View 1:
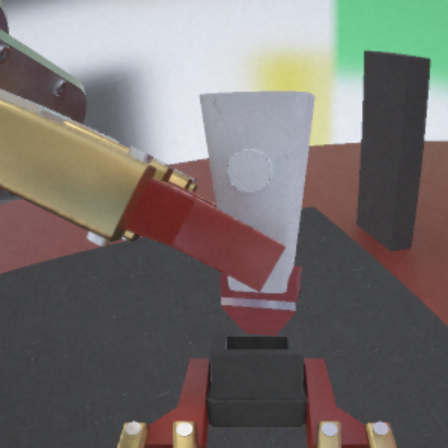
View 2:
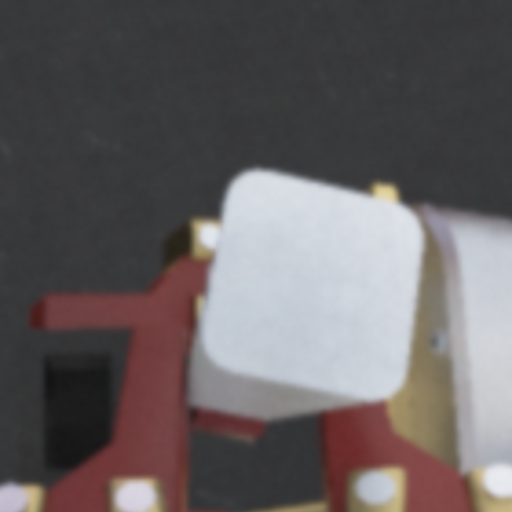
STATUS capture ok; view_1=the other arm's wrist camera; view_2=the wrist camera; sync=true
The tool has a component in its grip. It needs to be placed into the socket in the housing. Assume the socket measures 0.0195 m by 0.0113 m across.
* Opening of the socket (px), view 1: (257, 342)
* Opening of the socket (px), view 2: (77, 410)
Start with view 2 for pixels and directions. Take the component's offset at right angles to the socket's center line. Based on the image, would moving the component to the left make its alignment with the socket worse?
No
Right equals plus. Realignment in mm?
-23 mm
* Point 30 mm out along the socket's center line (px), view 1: (257, 246)
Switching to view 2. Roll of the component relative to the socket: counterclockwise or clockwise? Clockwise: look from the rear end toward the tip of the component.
Clockwise
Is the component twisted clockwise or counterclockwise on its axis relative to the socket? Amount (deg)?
Clockwise, 12°
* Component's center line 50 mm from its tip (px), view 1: (260, 127)
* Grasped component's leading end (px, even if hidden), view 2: (220, 385)
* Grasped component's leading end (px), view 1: (261, 330)
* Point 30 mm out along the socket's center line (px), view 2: (56, 373)
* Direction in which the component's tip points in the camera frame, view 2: [-0.21, 0.24, 0.95]
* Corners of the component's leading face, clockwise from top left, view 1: (248, 325), (278, 328), (275, 335), (245, 333)
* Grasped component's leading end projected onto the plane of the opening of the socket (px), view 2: (217, 399)
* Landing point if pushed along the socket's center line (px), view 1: (261, 372)
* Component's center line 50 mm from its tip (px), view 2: (299, 302)
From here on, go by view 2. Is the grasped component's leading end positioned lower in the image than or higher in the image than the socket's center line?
Higher
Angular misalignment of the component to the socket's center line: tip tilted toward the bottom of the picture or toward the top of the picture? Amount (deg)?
0°
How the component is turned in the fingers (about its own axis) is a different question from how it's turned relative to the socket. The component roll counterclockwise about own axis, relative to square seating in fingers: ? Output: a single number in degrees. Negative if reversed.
-12
